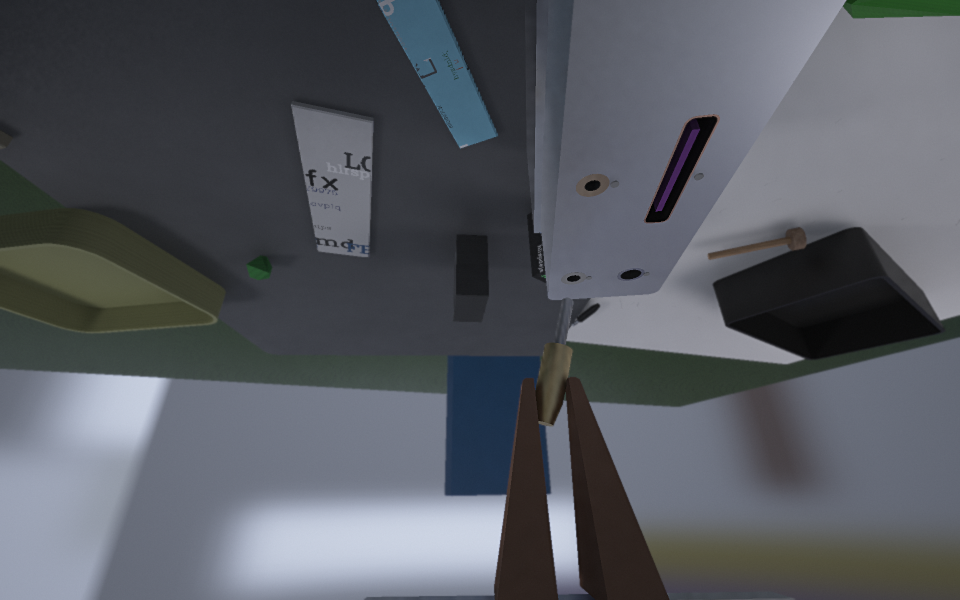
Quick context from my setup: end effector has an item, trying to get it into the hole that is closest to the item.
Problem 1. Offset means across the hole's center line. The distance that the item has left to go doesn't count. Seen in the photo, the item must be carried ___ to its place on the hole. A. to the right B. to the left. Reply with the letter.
A
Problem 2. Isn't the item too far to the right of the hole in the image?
No
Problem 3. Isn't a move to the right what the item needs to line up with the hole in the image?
Yes
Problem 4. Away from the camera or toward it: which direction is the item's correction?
Toward the camera.
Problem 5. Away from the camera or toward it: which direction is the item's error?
Away from the camera.
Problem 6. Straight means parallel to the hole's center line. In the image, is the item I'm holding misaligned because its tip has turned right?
Yes
